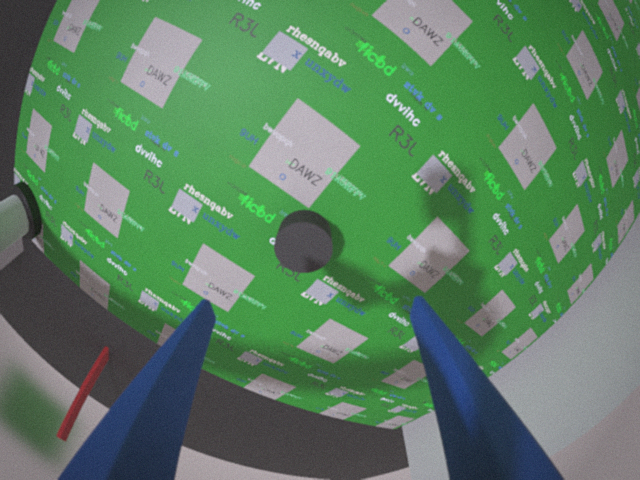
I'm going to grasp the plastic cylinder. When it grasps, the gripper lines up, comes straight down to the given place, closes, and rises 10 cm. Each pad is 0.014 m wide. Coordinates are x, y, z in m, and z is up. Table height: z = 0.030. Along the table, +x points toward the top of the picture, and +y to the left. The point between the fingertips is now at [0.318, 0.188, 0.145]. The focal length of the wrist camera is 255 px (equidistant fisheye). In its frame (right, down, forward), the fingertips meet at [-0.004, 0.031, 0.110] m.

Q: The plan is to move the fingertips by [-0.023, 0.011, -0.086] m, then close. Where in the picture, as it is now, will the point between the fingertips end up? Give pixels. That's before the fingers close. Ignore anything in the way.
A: [300, 253]

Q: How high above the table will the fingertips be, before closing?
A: 0.029 m

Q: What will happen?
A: The fingers miss it, and close on air.

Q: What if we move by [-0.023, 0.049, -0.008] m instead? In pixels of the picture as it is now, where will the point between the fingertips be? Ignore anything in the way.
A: [223, 327]

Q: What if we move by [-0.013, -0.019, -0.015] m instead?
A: [348, 309]

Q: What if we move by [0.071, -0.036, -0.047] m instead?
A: [384, 133]

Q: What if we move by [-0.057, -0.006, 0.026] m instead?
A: [323, 415]

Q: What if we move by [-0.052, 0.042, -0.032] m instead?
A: [252, 330]

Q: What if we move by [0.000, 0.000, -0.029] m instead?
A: [311, 273]

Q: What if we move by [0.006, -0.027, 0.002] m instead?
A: [373, 304]
